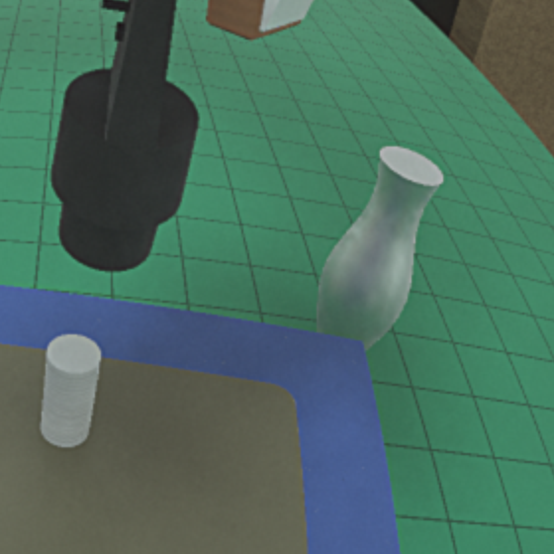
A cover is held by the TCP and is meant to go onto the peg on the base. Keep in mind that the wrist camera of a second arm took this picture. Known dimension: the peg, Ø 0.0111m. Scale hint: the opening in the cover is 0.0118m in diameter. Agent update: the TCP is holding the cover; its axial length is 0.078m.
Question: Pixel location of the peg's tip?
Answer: (74, 353)

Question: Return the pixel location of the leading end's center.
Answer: (105, 237)

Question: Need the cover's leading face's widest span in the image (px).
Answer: 95 px

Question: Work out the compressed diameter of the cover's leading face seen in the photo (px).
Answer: 67 px

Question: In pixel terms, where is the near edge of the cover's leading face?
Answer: (101, 272)

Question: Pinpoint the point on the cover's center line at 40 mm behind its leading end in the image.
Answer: (142, 53)

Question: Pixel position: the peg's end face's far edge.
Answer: (76, 334)

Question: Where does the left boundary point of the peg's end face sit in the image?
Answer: (47, 349)

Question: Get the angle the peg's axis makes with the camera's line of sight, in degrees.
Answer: 45 degrees

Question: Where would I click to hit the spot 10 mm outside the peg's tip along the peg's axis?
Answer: (78, 317)

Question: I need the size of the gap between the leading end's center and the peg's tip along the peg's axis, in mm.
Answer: 26.8 mm

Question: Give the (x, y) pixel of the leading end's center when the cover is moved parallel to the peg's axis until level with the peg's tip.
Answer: (91, 340)

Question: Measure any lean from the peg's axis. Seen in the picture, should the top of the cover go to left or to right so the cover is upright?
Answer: left

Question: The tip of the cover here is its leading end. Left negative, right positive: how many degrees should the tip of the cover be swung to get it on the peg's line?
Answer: 3°

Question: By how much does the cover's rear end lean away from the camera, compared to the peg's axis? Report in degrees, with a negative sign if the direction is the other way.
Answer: -10

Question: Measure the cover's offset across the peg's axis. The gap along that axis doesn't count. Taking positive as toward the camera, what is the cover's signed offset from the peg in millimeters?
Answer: -4.4 mm

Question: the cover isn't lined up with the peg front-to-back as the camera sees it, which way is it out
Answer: back, away from the camera
